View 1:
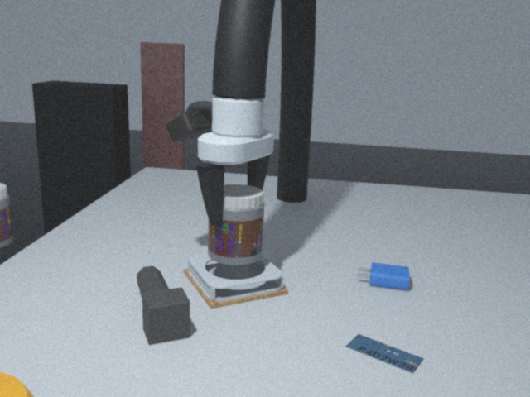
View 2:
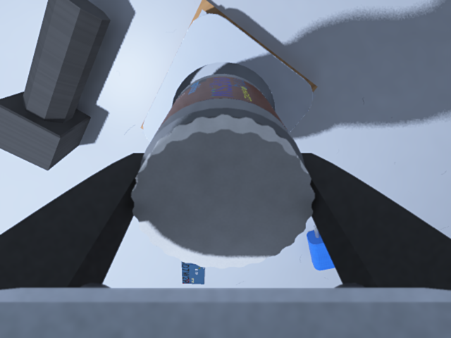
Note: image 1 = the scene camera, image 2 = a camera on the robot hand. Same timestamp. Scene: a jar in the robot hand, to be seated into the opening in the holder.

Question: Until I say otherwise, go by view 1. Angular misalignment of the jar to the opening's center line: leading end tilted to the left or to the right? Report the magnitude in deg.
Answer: 0°

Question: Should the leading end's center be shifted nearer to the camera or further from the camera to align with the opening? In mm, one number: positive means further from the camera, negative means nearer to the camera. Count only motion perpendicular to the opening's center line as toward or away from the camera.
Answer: +1

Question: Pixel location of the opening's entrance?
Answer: [235, 266]

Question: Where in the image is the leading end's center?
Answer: [235, 255]

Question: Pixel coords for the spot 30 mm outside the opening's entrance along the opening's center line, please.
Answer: [235, 243]

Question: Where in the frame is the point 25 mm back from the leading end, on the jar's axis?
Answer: [235, 235]

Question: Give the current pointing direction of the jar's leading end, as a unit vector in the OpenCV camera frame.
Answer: [-0.05, 0.96, 0.28]

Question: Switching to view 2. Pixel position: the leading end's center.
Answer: [221, 126]

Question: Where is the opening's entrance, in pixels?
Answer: [223, 118]

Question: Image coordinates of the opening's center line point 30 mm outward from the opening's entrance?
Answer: [223, 136]

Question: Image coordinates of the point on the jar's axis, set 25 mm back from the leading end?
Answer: [222, 143]

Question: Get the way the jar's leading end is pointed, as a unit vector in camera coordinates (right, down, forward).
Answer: [-0.01, -0.52, 0.85]

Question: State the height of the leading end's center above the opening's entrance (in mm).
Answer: 15

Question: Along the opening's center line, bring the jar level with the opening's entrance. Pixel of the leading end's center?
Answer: [221, 118]

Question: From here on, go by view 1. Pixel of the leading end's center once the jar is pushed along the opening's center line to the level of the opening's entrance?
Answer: [234, 266]

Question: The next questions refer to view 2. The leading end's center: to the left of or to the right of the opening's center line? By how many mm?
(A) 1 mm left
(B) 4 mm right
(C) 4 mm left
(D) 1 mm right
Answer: A
